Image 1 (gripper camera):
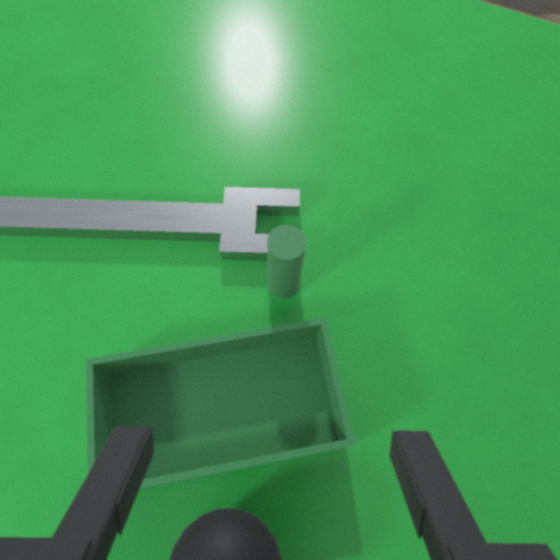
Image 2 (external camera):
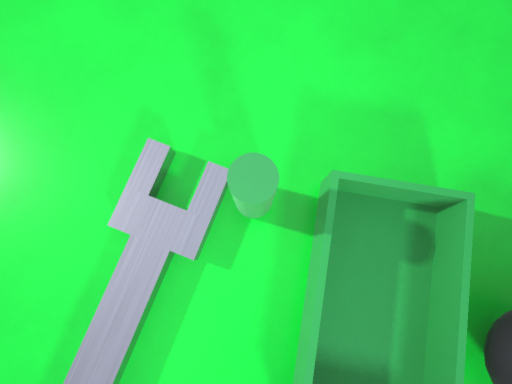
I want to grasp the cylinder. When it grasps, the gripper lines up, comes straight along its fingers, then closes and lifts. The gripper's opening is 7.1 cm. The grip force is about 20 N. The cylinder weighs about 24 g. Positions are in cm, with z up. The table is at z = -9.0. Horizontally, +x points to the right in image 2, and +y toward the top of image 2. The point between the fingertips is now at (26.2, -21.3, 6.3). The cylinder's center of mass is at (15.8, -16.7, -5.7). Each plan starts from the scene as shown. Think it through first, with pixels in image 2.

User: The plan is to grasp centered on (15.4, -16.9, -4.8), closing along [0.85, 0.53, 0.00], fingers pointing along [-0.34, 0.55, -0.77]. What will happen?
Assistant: Open fingertips: (184, 229) and (305, 155)
Their height above the table: 4.2 cm
Way in: clear.
The fingers overlap it by 2.3 cm from their tips.
Width at the pads: 2.3 cm
Once gripped, the pads press on it about 5° from head-on.
Weight: about 24 g
Center of mass: (253, 190)
The pads can hold that.
Answer: It's held firmly, and lifts cleanly.

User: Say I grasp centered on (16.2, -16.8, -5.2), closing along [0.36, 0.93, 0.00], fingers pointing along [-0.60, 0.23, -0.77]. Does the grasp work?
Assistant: Open fingertips: (236, 257) and (285, 129)
Their height above the table: 3.8 cm
Way in: clear.
The fingers overlap it by 1.6 cm from their tips.
Width at the pads: 2.2 cm
Once gripped, the pads press on it about 5° from head-on.
Weight: about 24 g
Center of mass: (253, 190)
The pads can hold that.
Answer: Yes.

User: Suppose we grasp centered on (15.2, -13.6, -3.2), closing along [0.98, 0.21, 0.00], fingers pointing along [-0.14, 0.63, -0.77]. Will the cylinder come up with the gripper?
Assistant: Open fingertips: (166, 133) and (315, 102)
Their height above the table: 5.8 cm
Way in: clear.
Between the pads: nothing. They close 0.6 cm to the side of it.
Answer: No
